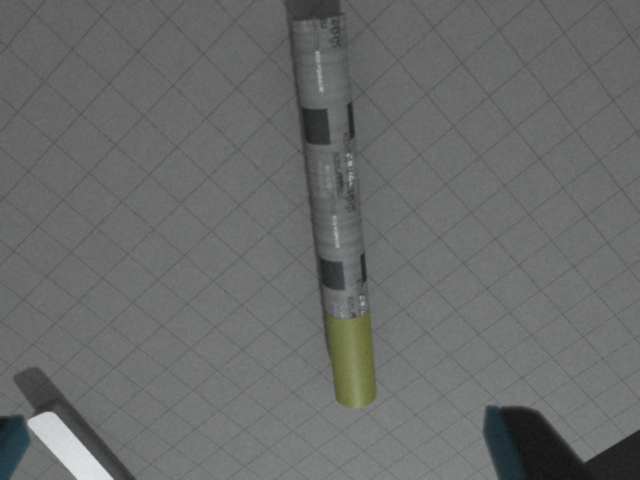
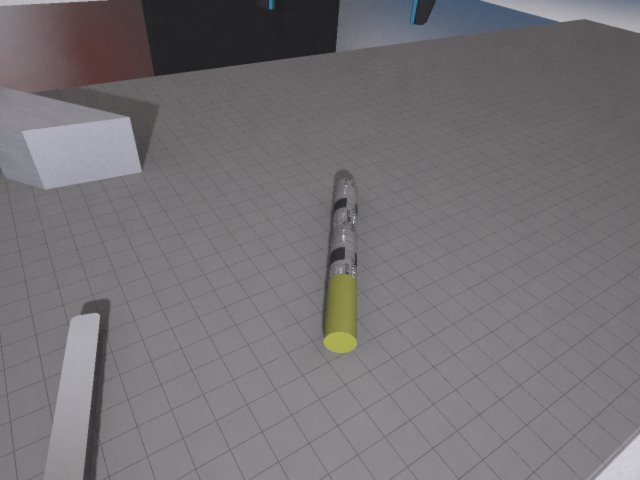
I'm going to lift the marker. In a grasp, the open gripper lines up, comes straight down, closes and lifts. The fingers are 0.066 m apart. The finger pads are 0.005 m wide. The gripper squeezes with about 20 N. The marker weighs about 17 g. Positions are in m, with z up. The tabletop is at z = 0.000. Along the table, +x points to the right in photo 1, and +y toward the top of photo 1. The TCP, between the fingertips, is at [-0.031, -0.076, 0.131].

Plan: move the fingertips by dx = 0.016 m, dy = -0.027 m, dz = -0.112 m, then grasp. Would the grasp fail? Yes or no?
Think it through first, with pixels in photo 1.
Open fingertips: [238, 248] and [440, 244]
Their height above the table: 0.019 m
Way in: clear.
Between the pads: nothing. They close 0.003 m short of it.
Answer: Yes
